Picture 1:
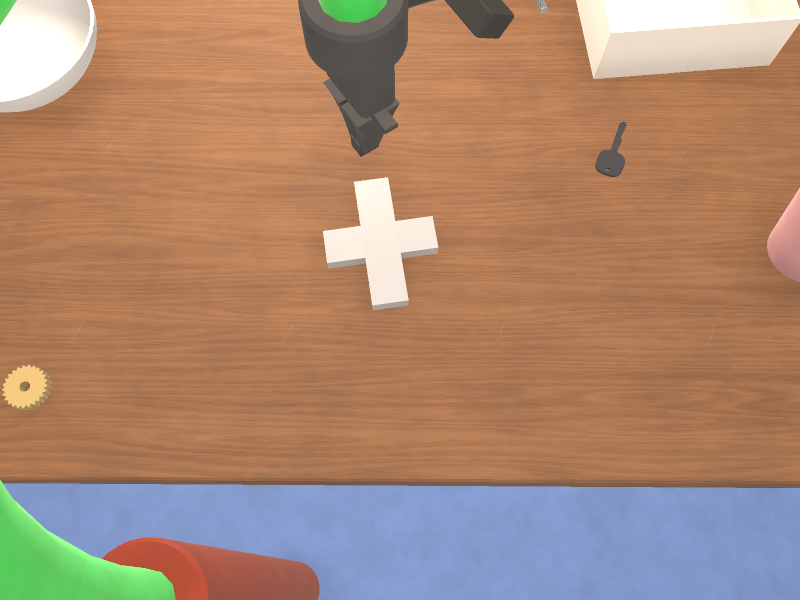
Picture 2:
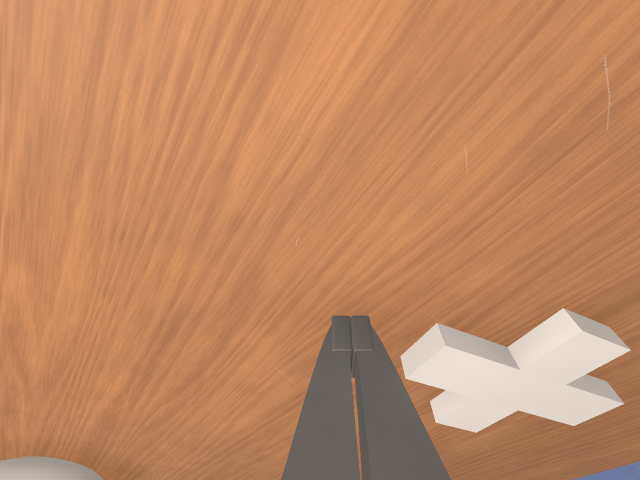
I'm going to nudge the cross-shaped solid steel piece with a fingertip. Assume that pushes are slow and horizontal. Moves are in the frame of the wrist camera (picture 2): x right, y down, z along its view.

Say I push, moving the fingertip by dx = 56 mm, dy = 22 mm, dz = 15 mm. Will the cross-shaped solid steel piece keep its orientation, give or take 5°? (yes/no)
yes

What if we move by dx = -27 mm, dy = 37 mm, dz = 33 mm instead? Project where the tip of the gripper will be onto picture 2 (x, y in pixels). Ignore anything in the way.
[294, 379]

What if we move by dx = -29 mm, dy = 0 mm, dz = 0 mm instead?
[283, 329]
